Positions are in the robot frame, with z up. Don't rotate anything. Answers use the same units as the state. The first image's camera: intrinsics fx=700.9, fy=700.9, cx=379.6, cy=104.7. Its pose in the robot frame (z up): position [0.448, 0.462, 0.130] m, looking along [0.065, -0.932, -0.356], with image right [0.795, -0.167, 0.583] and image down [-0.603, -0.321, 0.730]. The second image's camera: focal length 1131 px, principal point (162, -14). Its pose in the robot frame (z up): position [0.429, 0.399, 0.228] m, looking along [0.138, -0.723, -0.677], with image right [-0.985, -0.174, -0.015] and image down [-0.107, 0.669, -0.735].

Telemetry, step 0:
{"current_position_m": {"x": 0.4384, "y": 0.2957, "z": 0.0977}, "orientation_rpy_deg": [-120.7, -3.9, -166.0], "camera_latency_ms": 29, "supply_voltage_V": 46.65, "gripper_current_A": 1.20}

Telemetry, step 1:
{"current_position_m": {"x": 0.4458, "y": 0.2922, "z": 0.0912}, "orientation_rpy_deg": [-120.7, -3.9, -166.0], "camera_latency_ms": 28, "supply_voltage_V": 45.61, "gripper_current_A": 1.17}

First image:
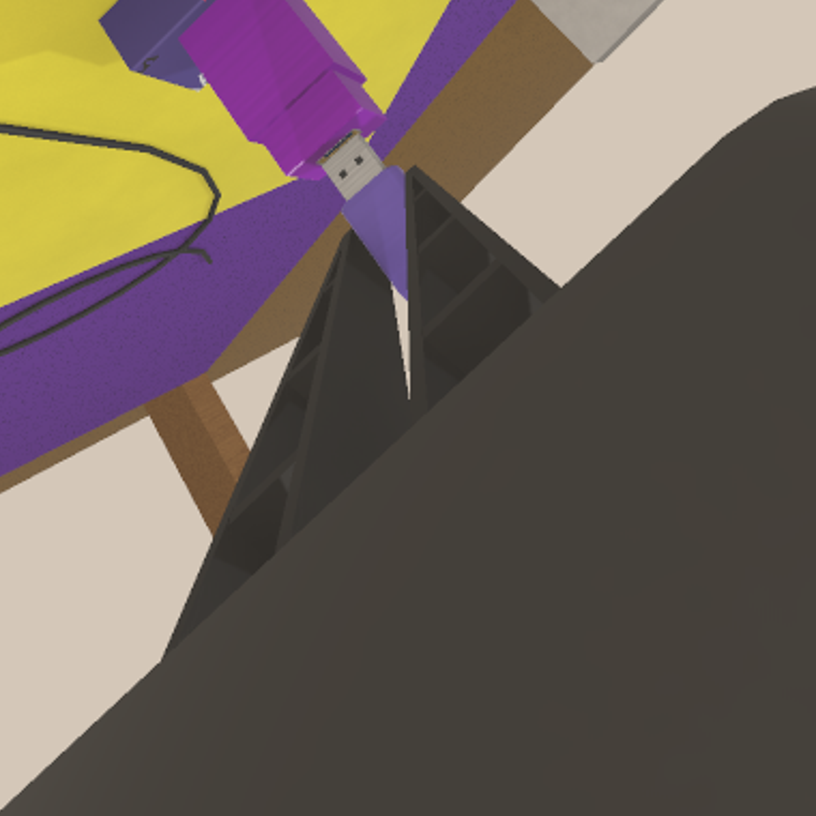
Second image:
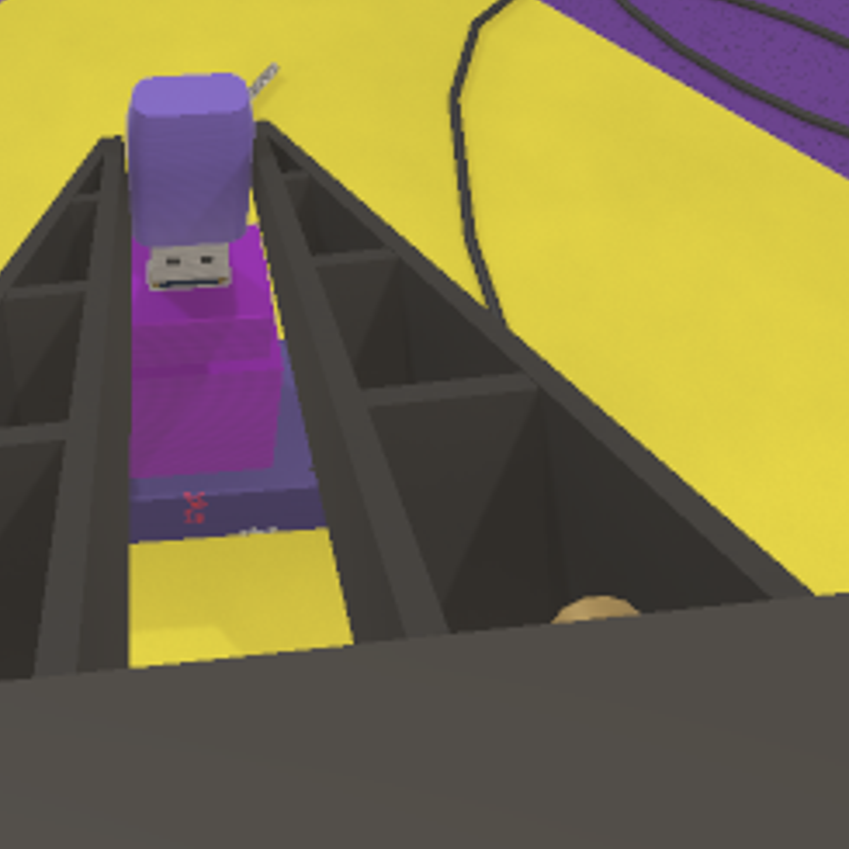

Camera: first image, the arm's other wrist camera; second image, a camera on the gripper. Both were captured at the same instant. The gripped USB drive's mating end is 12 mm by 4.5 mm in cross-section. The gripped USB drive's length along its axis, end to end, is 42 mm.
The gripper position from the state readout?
{"x": 0.4458, "y": 0.2922, "z": 0.0912}

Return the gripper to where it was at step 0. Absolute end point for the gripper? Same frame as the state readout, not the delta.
{"x": 0.4384, "y": 0.2957, "z": 0.0977}
